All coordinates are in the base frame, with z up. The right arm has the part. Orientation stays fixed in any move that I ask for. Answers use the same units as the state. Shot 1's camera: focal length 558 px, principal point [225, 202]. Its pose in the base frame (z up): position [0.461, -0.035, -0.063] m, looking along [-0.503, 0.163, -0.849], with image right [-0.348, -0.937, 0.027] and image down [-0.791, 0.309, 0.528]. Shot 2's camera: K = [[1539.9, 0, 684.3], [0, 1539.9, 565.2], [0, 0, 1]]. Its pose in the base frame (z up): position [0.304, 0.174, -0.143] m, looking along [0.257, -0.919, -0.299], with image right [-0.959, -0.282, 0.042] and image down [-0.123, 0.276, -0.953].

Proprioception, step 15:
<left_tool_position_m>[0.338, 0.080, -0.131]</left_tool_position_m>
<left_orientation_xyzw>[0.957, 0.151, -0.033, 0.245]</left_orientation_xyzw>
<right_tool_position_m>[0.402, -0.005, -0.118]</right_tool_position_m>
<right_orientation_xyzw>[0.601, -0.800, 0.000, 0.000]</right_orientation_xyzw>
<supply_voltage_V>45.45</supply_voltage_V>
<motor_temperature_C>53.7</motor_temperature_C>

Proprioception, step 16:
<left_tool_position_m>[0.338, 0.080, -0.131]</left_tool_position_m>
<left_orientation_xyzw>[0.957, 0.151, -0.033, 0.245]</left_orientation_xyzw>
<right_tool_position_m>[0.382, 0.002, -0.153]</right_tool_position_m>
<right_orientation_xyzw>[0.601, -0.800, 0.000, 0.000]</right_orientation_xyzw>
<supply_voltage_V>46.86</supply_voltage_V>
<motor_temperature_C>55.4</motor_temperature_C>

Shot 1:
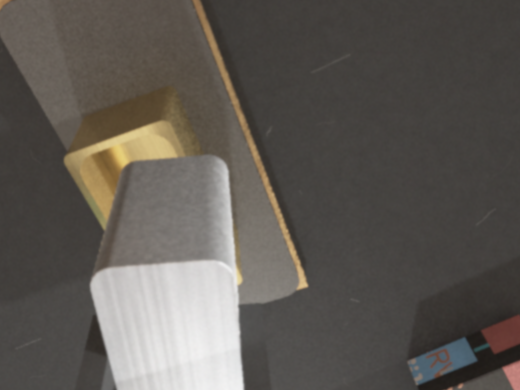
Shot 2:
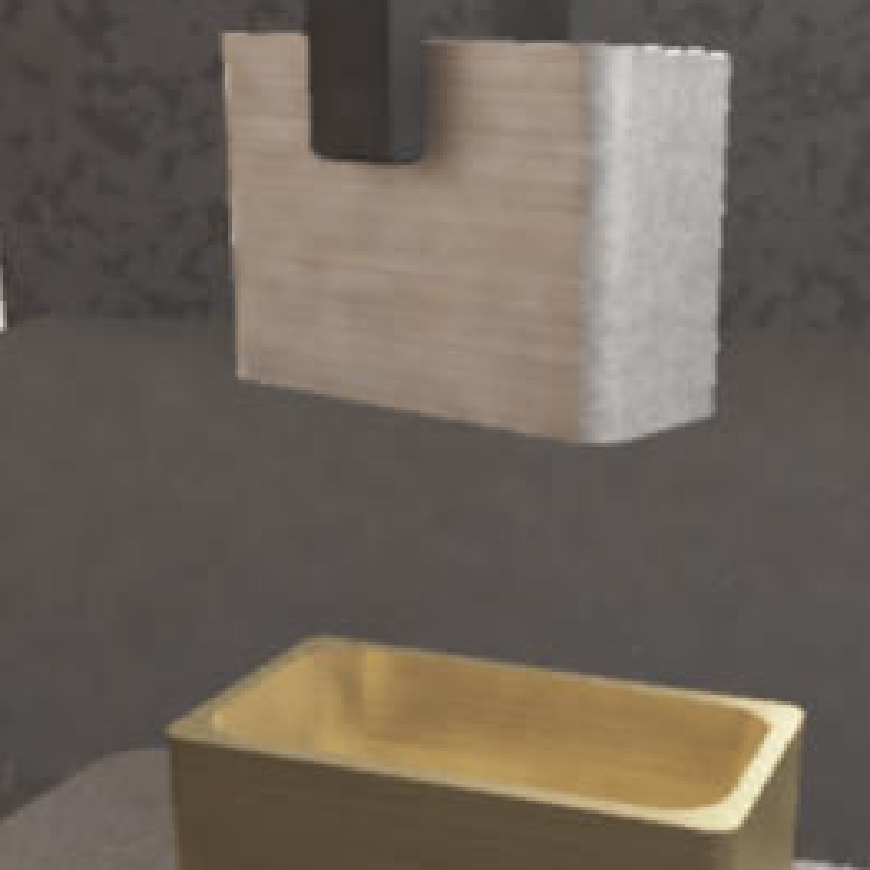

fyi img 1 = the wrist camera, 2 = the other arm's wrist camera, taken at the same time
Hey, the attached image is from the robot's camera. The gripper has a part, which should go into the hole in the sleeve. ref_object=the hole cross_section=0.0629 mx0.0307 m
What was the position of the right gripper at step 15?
[0.402, -0.005, -0.118]
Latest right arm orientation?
[0.601, -0.800, 0.000, 0.000]
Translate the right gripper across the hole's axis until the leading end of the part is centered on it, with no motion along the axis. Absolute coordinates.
[0.372, 0.017, -0.153]
